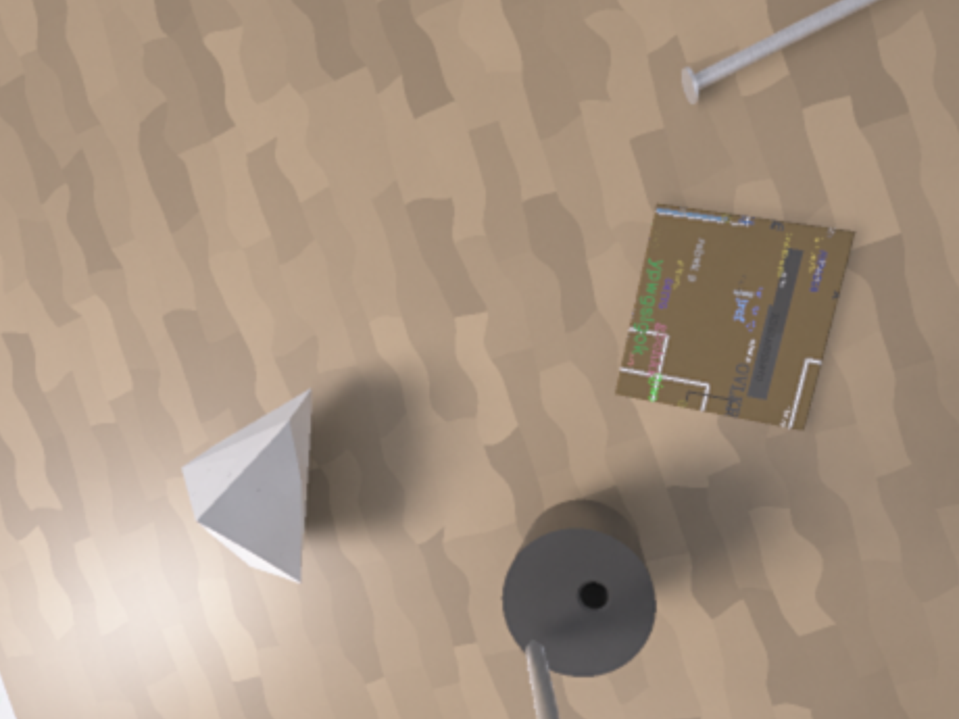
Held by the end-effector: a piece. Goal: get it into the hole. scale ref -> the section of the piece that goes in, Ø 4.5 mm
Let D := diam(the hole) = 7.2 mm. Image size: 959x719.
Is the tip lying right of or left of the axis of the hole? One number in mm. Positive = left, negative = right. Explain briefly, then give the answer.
Tip at (532, 640), hole at (594, 596)
Gap along the axis ≈ 1.8 mm
Pushed straight in, it lands at (533, 638)
Its miss has a component of 54.1 px left
Scale that way ≈ 3.97 px/mm
Offset = 54.1 / 3.97 = 13.6 mm
Answer: +13.6
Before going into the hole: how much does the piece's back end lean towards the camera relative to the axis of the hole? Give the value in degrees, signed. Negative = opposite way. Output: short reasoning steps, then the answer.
If it were straight, the piece would be seen about 23° from end-on
It's seen about 22° from end-on
Its back end leans 23 - 22 = 1° towards the camera, so its tip points away from the camera
Answer: +1
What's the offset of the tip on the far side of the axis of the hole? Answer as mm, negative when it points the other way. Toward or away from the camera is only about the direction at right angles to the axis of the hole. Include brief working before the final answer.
Tip at (532, 640), hole at (594, 596)
Gap along the axis ≈ 1.8 mm
Pushed straight in, it lands at (533, 638)
Its miss has a component of 52.0 px away from the camera
Scale that way ≈ 3.78 px/mm
Offset = 52.0 / 3.78 = 13.8 mm
Answer: +13.8
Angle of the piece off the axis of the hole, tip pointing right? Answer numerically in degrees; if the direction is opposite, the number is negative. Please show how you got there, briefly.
Tip at (532, 640)
30 mm back along its center line: (544, 697)
If it were straight, that would be at (518, 696)
The difference has a component of 26.3 px right
At about 4.88 px/mm, that's 26.3 / 4.88 = 5.4 mm
Its back end leans asin(5.4 / 30) = 10° that way, so its tip points left
Answer: -10
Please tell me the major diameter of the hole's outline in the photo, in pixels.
29
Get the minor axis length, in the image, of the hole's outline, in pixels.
27
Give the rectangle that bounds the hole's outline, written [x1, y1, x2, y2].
[579, 582, 608, 610]
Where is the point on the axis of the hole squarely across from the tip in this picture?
(594, 598)
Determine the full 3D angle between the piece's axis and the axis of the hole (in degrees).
10
